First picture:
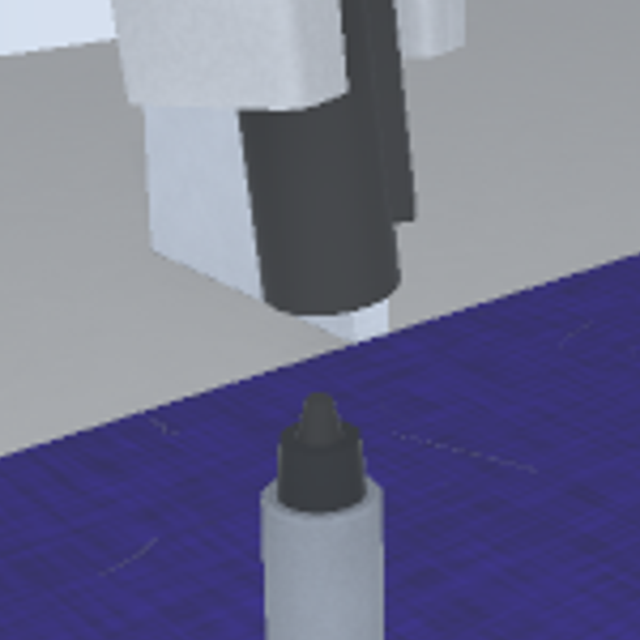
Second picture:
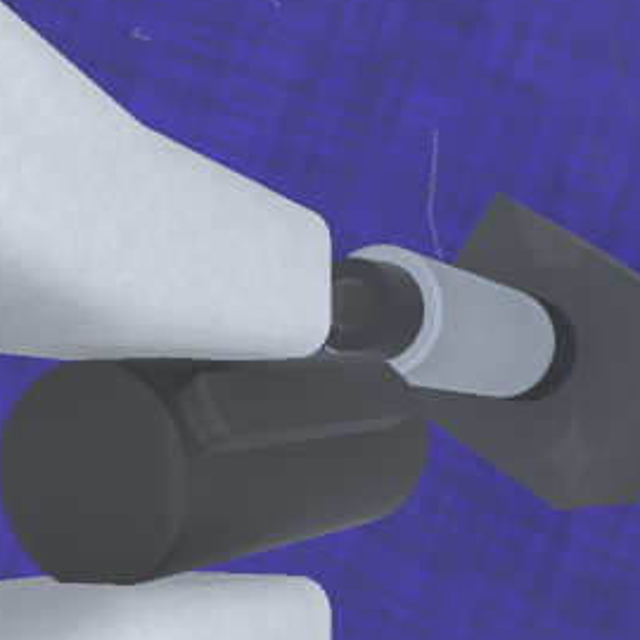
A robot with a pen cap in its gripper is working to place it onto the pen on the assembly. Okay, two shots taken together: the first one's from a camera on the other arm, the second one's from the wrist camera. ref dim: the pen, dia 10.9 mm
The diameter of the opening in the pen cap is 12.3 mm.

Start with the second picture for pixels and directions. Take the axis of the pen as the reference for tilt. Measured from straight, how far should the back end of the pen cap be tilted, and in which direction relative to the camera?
2°, toward the camera
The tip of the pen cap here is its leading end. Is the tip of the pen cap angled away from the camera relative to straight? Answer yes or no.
no
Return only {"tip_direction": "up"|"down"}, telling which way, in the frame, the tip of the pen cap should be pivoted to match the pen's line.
{"tip_direction": "down"}
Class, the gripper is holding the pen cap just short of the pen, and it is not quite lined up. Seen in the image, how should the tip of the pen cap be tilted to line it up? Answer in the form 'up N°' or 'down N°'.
down 5°
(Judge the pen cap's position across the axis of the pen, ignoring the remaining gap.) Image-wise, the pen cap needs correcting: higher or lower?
Higher
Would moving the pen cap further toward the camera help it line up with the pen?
No
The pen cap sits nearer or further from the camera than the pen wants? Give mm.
Nearer, 13.1 mm.
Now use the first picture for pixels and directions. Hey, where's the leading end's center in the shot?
(332, 288)
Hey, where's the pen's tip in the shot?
(318, 398)
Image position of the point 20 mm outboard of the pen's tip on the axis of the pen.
(314, 236)
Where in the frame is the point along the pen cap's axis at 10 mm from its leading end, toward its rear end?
(321, 198)
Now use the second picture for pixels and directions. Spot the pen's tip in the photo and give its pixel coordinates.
(330, 300)
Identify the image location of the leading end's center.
(349, 437)
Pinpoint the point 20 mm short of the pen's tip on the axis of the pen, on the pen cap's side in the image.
(235, 276)
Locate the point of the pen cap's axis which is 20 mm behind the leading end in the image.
(225, 456)
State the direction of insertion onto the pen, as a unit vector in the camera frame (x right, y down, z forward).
[0.40, 0.00, 0.92]
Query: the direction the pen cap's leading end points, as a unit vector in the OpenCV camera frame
[0.45, -0.08, 0.89]
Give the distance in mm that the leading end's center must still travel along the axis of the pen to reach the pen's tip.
20.0 mm
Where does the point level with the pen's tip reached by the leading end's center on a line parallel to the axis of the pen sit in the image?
(433, 441)
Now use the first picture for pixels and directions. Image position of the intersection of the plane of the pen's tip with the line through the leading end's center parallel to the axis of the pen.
(336, 465)
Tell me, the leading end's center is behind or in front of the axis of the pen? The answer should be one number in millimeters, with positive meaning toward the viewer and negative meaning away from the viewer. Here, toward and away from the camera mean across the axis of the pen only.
+17.7
